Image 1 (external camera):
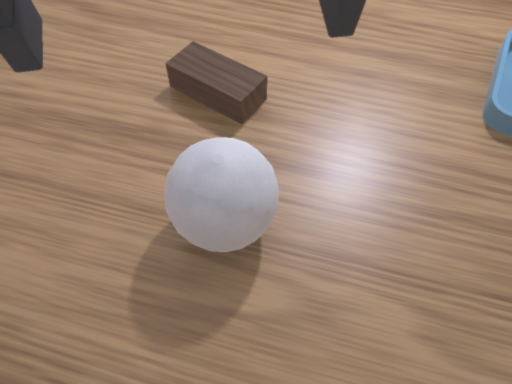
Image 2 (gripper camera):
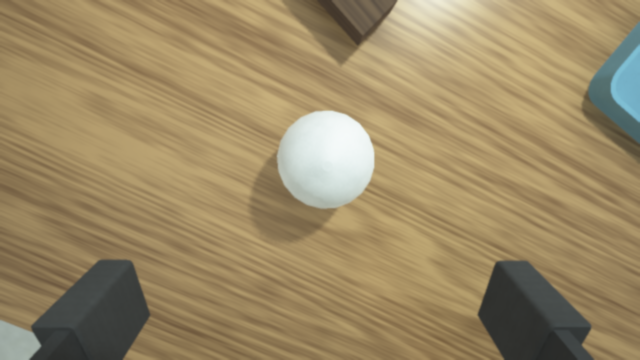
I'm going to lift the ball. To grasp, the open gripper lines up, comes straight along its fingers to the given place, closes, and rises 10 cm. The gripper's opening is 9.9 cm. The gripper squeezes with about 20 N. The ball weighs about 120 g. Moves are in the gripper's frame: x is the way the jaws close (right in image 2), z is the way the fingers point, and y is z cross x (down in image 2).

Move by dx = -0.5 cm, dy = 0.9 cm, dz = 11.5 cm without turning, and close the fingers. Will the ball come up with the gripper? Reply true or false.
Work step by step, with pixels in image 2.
Open fingertips: [235, 166] and [382, 167]
Their height above the table: 6.2 cm
Way in: clear.
The fingers overlap it by 1.1 cm from their tips.
They meet a corner or a slope.
That's too steep for friction to hold.
Answer: false

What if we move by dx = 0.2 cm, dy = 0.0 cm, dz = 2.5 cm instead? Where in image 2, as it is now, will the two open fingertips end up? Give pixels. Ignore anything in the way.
[185, 236] and [452, 237]

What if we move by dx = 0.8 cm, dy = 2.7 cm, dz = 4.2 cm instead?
[224, 262] and [437, 263]
